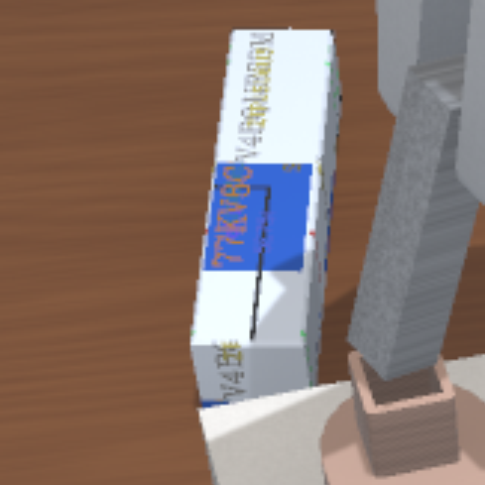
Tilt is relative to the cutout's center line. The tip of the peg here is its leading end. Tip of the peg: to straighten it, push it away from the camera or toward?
Away
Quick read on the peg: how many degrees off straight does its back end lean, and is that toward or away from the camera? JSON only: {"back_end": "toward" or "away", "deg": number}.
{"back_end": "away", "deg": 2}
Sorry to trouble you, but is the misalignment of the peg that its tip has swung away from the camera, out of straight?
No
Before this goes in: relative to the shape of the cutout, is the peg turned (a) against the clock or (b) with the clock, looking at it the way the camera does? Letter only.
a
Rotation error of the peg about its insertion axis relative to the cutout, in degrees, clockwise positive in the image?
-22
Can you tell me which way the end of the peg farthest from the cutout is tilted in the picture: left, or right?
Right
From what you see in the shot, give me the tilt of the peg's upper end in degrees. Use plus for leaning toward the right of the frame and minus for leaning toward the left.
15°
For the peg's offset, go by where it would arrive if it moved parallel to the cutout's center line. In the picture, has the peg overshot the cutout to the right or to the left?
It has overshot to the left.
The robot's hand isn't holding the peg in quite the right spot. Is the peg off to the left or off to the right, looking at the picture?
It's off to the left.
